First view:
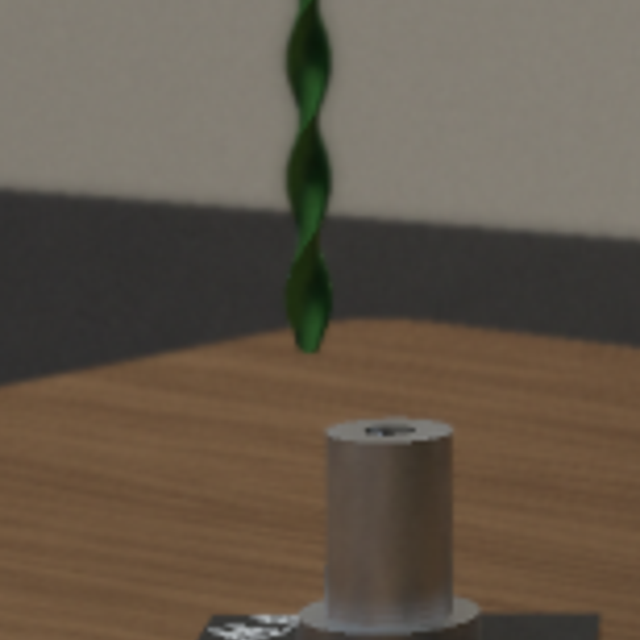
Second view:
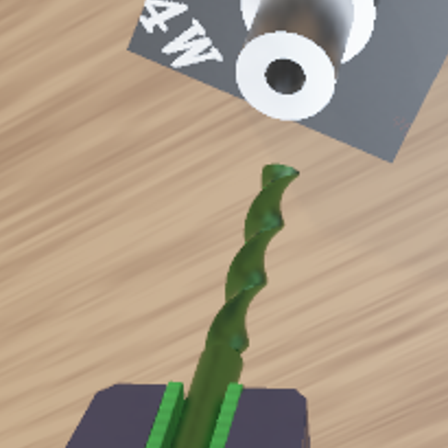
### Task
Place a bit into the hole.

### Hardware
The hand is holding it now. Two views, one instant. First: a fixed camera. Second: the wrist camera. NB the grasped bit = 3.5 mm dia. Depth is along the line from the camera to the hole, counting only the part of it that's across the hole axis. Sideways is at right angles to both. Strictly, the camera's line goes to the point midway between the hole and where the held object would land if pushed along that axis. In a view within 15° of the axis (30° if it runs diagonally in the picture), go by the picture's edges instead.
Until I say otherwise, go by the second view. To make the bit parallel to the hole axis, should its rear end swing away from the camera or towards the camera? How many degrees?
0°
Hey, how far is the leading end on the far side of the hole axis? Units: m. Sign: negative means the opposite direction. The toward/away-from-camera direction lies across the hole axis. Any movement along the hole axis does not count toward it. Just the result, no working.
0.006
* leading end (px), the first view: (308, 349)
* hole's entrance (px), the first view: (389, 430)
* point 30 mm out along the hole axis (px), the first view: (390, 29)
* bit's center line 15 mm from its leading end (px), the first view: (308, 146)
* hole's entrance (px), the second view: (285, 76)
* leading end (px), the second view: (281, 171)
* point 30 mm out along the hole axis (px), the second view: (223, 259)
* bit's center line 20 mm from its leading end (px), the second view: (241, 298)
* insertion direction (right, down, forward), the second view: [0.03, -0.55, 0.83]
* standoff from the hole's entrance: 0.007 m
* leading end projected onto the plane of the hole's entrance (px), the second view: (292, 134)
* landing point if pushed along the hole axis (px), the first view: (308, 438)
